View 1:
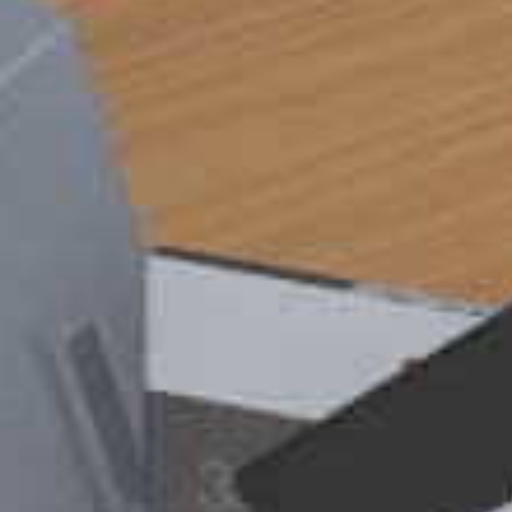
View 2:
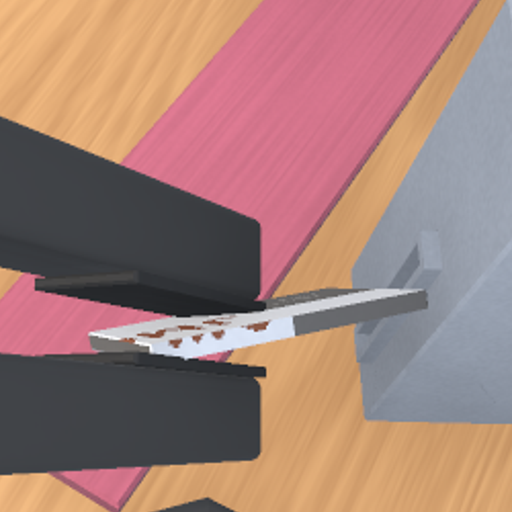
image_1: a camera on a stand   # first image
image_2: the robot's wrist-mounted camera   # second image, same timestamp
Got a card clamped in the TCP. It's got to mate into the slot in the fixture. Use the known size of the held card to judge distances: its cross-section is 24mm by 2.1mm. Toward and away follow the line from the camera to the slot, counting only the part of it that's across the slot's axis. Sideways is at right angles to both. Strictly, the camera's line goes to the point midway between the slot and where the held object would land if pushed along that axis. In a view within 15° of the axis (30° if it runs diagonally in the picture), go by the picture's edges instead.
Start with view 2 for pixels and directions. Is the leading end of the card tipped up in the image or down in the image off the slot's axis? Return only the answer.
Up

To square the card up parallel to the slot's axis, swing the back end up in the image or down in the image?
Up
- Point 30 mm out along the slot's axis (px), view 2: [145, 286]
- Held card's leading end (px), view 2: [374, 297]
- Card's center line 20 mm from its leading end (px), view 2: [221, 327]
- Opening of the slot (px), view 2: [385, 302]
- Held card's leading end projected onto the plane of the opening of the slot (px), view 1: [121, 380]
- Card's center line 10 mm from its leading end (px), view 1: [269, 421]
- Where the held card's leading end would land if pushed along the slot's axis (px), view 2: [398, 298]
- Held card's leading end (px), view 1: [151, 398]

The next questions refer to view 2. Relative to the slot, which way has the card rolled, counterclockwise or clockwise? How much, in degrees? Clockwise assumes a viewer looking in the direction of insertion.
29° clockwise

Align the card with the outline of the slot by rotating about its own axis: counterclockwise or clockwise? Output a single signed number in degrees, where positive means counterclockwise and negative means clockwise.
29

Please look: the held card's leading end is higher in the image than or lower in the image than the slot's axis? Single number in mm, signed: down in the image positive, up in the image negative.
-0.5

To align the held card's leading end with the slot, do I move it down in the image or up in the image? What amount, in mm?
0.5 mm down

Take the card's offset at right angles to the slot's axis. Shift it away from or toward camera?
Away

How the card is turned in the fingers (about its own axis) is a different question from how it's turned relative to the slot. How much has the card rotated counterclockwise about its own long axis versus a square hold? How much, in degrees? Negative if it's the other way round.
-8

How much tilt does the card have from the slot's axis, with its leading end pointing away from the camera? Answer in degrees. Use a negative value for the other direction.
12

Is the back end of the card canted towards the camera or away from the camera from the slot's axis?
Towards
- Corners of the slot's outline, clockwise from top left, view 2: [417, 242], [419, 264], [358, 352], [356, 333]
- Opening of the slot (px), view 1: [115, 433]

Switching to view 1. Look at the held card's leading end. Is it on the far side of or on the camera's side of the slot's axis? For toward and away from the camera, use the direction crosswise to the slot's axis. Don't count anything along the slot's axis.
Camera's side

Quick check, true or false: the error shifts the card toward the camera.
True
